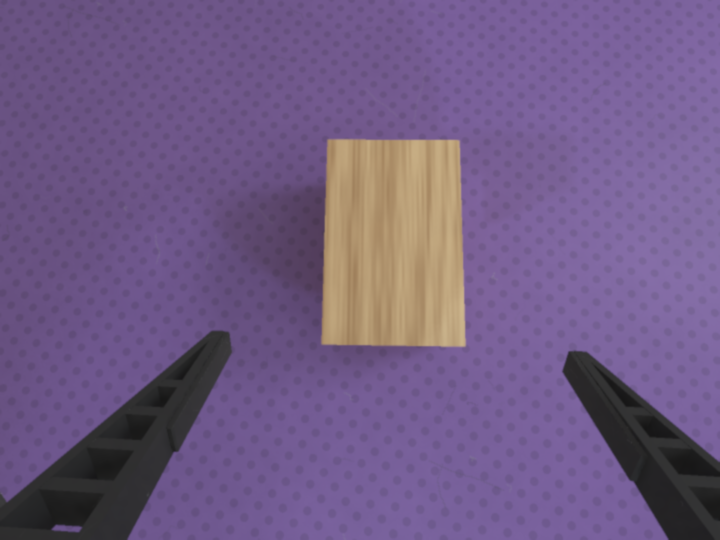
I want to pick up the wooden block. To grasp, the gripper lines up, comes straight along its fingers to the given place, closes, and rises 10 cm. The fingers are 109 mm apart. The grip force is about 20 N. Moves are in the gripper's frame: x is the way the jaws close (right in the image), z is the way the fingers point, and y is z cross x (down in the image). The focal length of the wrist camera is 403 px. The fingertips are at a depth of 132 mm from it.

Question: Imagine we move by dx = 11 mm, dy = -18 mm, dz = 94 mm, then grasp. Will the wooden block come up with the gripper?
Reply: Yes.

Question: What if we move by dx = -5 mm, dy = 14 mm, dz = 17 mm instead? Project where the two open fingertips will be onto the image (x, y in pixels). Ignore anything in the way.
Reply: [235, 344] and [522, 361]

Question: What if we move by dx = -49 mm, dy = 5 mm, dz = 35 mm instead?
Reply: [144, 294] and [405, 309]
